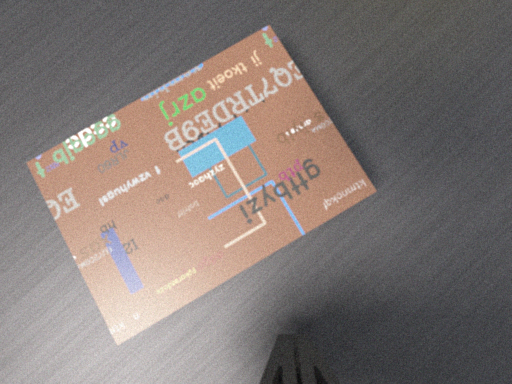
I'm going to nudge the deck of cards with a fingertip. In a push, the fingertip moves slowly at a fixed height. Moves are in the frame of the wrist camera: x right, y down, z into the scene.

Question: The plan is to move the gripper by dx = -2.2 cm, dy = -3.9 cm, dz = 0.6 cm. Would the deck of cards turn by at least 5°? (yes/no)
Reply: no

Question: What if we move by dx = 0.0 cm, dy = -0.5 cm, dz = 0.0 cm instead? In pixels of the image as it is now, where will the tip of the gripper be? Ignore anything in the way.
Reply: [293, 331]

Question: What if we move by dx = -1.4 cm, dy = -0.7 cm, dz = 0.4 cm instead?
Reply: [251, 320]

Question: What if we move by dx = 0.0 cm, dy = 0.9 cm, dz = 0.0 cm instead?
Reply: [293, 372]
